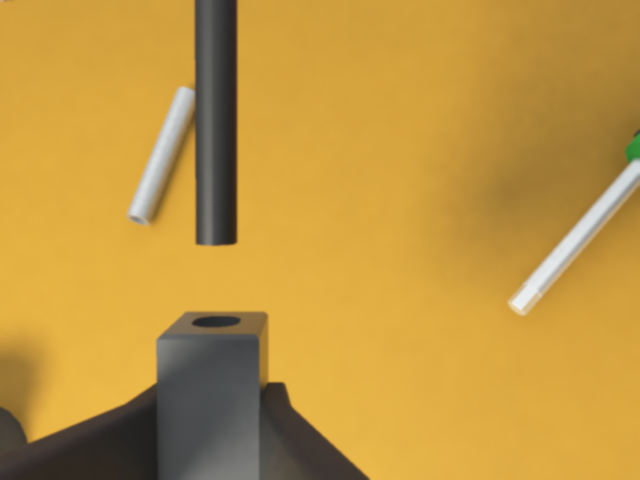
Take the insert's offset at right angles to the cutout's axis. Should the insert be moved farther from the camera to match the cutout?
No
